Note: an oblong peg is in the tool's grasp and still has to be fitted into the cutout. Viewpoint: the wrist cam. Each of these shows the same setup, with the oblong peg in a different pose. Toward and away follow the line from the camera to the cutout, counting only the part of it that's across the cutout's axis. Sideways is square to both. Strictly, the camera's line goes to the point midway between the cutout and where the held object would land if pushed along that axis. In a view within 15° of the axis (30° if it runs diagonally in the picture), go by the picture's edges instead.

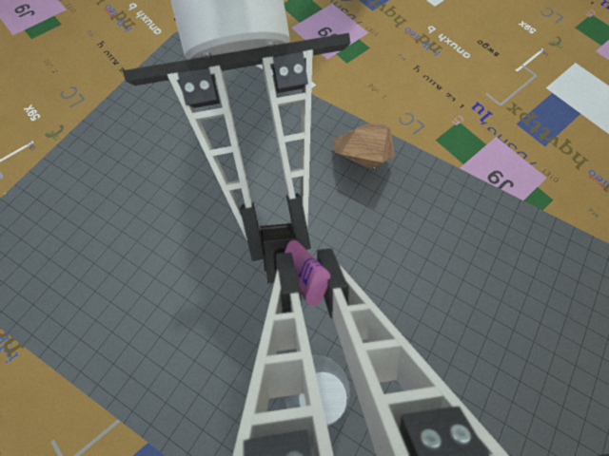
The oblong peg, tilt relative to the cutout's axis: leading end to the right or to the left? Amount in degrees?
7° left

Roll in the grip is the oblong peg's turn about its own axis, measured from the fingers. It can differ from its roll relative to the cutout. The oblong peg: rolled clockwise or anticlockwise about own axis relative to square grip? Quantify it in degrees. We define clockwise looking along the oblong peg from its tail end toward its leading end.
26° clockwise

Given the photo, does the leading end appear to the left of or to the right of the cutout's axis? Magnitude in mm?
7 mm right

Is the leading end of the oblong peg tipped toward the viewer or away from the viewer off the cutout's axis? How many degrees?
9° away

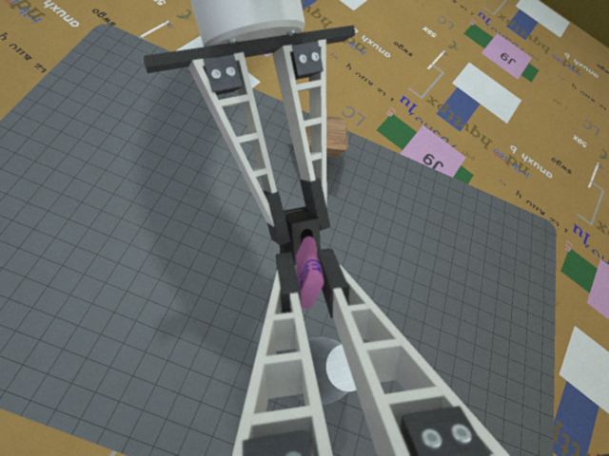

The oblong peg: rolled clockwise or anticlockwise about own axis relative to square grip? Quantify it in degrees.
27° clockwise

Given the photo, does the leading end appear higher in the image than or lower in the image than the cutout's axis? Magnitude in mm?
4 mm lower

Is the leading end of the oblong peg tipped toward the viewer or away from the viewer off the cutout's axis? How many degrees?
21° away

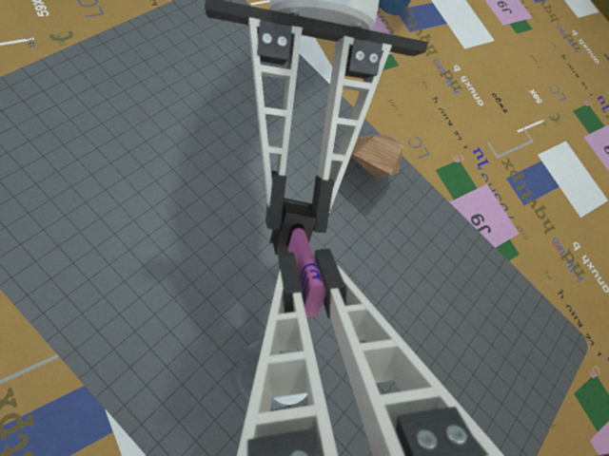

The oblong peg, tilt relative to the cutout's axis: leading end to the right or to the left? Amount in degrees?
0°

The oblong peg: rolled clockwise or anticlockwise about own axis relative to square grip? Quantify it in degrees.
18° clockwise

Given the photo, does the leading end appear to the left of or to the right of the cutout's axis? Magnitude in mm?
0 mm

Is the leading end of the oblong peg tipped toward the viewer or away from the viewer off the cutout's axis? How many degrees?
0°

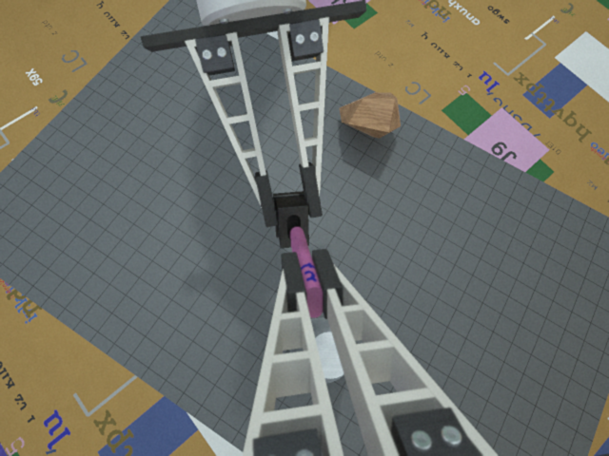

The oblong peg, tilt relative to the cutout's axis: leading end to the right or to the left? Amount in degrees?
0°

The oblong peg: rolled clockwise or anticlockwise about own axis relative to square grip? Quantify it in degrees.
0°

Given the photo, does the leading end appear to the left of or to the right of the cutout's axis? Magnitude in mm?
0 mm

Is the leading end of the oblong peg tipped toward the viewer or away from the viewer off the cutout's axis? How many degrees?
0°

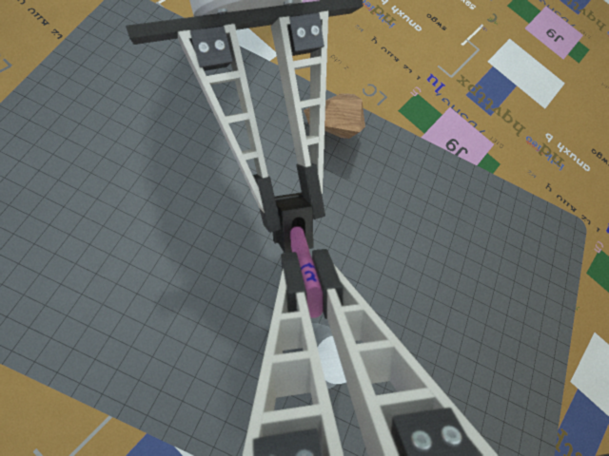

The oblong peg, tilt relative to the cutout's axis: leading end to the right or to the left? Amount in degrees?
10° right

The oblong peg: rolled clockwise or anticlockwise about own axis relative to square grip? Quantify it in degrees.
0°

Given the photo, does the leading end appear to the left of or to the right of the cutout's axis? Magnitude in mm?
4 mm left

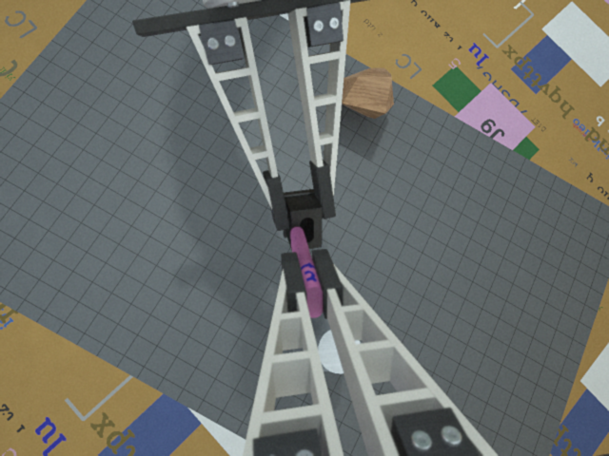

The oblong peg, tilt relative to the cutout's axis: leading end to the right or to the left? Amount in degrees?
3° right

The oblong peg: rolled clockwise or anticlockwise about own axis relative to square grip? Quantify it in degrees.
0°

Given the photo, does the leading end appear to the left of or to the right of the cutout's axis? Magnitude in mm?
8 mm left

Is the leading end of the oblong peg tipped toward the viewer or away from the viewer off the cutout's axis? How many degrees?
8° away

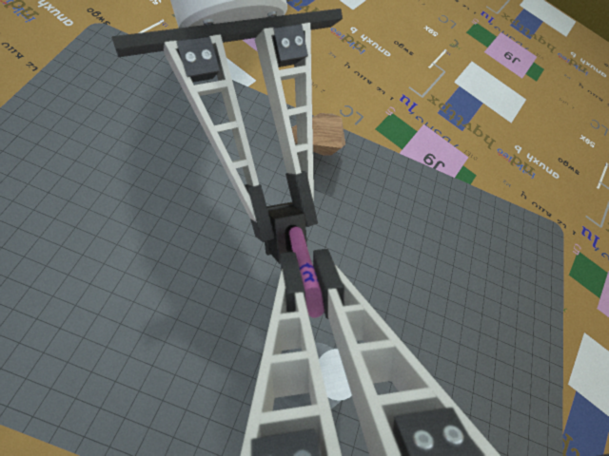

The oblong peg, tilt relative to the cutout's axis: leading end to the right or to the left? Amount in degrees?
15° right

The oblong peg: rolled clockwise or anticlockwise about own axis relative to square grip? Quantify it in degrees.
7° anticlockwise

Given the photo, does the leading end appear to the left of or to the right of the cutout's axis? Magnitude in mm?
3 mm right

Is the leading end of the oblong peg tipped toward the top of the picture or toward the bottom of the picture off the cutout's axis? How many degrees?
7° up

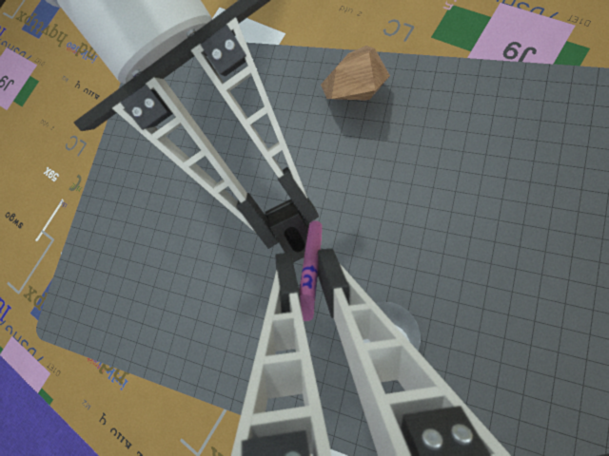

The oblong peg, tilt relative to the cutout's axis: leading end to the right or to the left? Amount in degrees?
15° right

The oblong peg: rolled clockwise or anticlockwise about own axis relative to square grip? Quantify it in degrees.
2° clockwise

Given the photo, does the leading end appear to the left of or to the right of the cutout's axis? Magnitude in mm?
13 mm right

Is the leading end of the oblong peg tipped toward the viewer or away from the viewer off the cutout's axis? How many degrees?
4° toward
